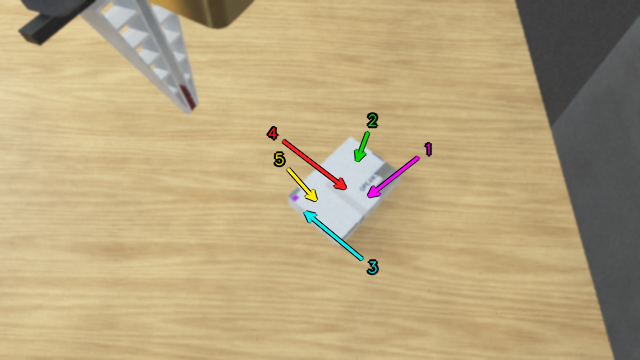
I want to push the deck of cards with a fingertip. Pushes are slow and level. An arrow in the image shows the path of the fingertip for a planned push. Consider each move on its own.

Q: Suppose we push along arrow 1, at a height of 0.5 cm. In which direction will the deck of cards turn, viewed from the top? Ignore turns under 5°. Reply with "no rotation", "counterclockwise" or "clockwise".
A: clockwise

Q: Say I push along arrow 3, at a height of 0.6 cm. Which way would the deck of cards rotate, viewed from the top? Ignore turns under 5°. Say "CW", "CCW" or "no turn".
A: CW
